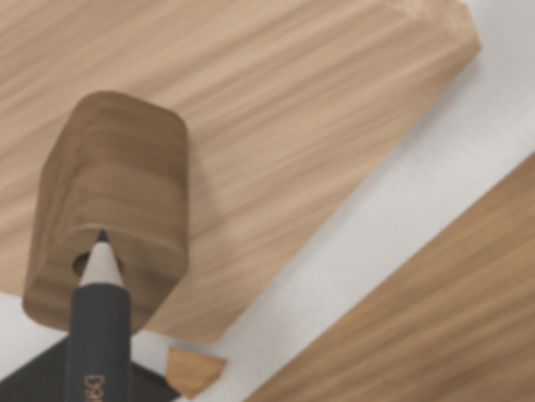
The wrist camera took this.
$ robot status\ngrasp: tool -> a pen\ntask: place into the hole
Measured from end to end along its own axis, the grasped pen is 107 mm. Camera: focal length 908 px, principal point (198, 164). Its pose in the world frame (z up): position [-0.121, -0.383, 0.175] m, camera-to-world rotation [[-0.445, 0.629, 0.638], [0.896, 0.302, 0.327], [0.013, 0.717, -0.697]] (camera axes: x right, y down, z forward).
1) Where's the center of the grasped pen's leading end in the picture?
(102, 231)

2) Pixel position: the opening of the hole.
(98, 267)

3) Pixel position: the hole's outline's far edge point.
(97, 282)

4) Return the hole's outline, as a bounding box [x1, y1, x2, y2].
[72, 251, 124, 282]

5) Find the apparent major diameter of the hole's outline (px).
52

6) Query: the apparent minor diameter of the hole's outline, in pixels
32

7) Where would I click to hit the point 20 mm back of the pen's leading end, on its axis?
(100, 325)

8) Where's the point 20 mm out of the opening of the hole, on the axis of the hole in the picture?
(91, 349)

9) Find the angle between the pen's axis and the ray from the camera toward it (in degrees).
51

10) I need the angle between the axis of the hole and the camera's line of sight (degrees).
52

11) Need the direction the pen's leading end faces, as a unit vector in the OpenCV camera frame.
[-0.05, -0.73, 0.68]

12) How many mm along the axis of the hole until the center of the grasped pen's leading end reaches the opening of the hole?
12 mm

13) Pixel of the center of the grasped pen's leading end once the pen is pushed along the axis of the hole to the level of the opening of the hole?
(106, 184)

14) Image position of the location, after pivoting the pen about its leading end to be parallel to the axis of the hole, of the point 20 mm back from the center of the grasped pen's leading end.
(95, 324)

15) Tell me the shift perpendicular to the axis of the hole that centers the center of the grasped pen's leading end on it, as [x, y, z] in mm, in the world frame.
[24.4, 8.1, 0.0]

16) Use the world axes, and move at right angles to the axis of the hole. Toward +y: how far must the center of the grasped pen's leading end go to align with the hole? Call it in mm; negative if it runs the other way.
+8

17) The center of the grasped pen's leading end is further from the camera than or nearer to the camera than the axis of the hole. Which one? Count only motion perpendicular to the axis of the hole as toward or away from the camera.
nearer

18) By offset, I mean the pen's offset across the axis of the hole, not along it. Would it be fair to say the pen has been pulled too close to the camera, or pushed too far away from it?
pulled

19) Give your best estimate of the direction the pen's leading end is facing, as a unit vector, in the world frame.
[0.00, -0.04, -1.00]

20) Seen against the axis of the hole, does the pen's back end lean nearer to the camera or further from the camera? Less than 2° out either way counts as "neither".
neither

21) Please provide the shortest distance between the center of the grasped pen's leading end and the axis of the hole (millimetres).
26
